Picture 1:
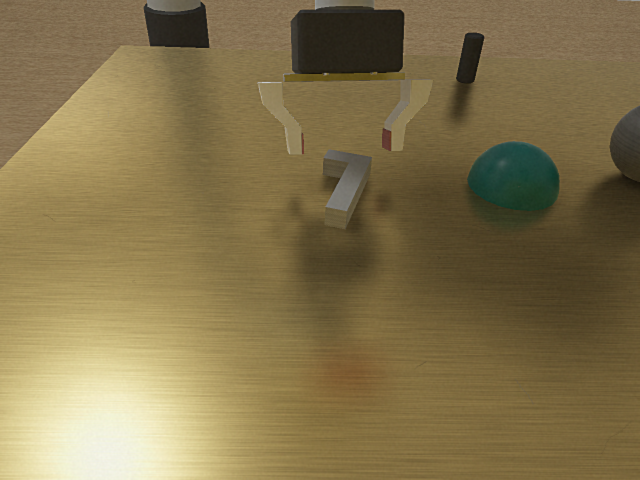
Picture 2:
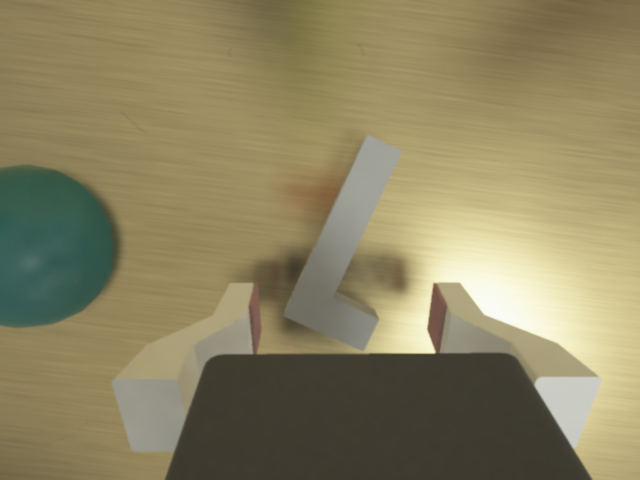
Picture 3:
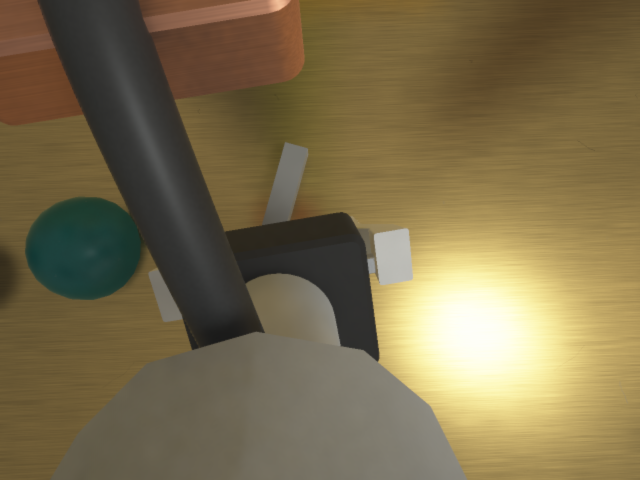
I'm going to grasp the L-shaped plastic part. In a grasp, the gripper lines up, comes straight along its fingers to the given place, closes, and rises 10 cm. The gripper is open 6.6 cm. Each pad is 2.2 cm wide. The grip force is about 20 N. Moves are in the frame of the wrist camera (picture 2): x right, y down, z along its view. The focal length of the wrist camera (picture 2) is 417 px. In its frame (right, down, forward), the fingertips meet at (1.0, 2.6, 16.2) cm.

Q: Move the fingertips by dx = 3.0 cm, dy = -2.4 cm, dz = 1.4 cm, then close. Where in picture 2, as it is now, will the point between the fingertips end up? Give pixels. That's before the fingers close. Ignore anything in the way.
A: (413, 244)

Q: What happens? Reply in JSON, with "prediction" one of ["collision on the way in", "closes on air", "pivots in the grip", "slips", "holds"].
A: {"prediction": "collision on the way in"}
